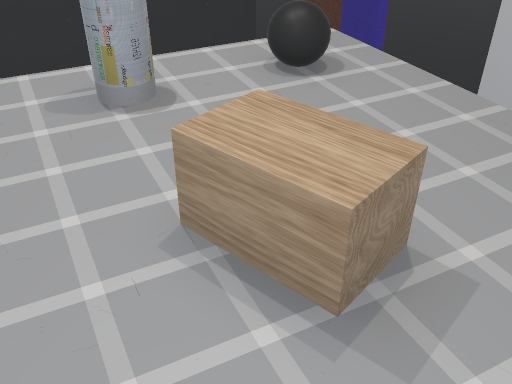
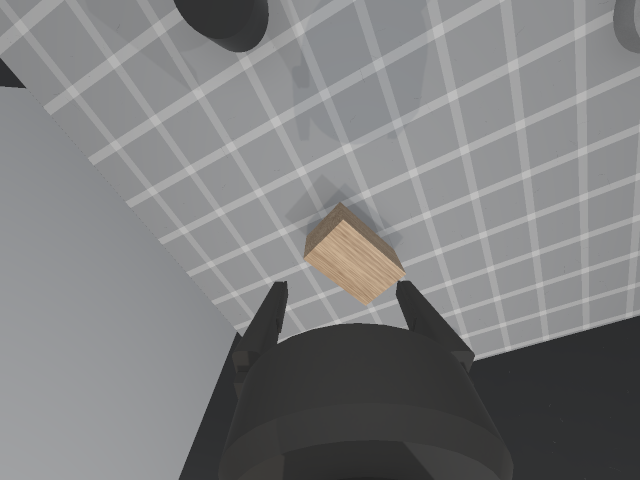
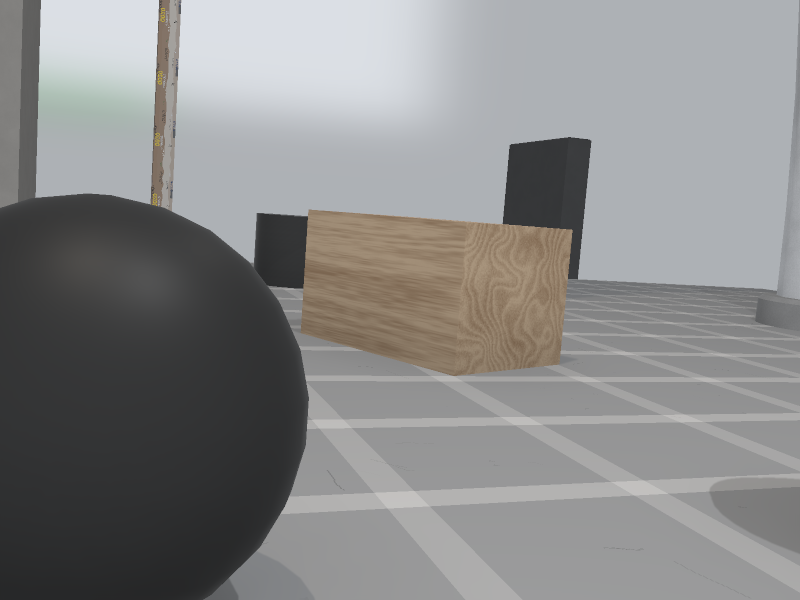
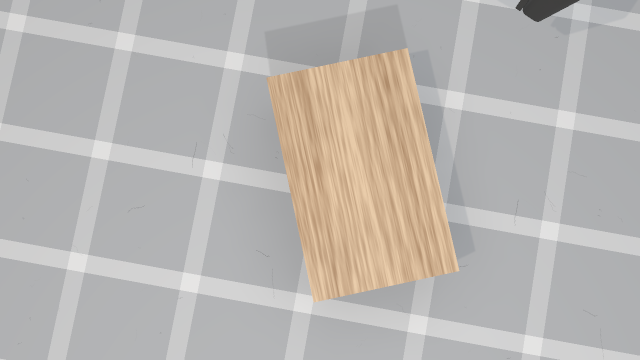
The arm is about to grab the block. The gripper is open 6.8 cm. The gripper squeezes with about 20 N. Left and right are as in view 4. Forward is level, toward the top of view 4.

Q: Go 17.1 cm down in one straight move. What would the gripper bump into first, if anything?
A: The table
